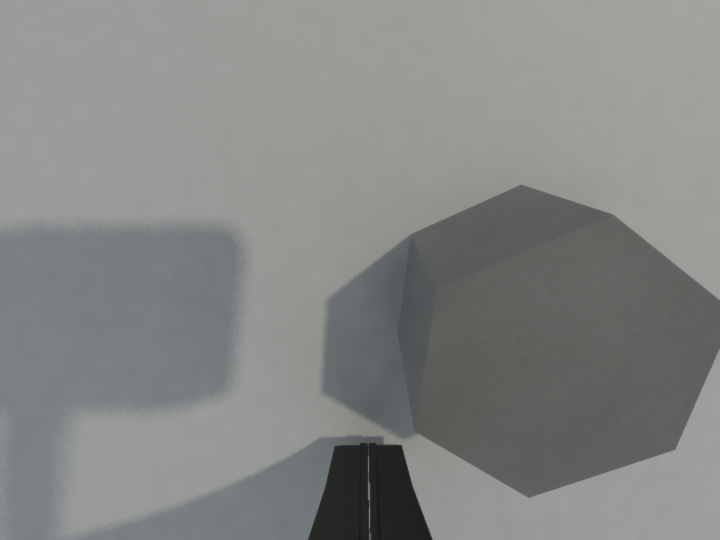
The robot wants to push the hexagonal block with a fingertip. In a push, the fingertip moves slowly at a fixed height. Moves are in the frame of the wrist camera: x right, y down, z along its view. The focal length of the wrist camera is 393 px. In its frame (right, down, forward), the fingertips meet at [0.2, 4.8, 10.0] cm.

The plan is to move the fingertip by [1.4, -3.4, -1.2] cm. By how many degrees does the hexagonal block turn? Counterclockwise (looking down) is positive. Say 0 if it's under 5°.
-8
